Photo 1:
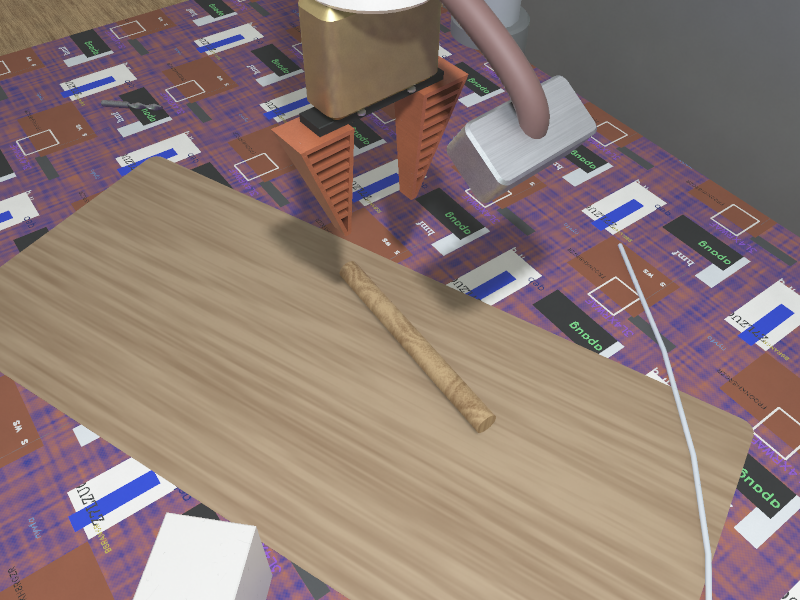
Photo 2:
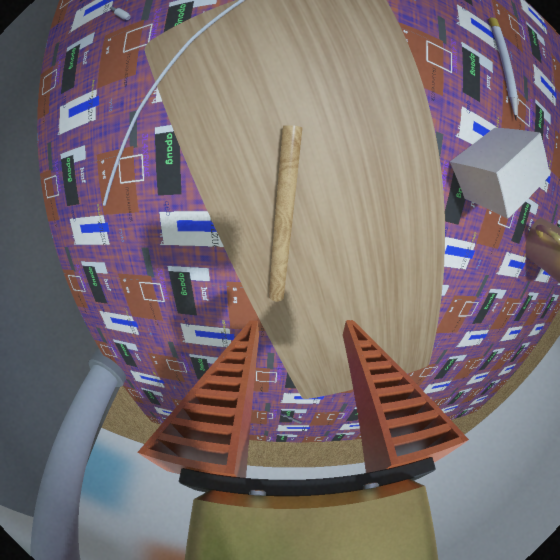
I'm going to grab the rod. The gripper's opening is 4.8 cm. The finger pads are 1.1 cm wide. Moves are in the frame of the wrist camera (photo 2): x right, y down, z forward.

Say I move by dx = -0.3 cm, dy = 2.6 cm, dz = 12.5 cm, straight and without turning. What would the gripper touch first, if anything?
Nothing

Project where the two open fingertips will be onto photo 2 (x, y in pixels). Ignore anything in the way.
(266, 327) and (309, 327)

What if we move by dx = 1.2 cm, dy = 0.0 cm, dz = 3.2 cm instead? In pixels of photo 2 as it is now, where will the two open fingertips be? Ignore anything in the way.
(279, 318) and (347, 318)

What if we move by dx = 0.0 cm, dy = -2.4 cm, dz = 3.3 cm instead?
(262, 283) and (331, 283)

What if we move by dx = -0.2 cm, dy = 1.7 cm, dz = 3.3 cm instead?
(259, 342) and (327, 342)

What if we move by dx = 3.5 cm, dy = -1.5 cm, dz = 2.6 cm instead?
(315, 297) and (382, 296)

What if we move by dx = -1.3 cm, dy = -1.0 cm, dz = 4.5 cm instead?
(246, 301) and (310, 302)

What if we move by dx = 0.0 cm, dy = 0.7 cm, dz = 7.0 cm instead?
(265, 319) and (322, 319)

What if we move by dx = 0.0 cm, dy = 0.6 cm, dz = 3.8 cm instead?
(263, 325) and (329, 325)

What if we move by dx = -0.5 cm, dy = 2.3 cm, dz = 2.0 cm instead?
(254, 354) and (327, 354)
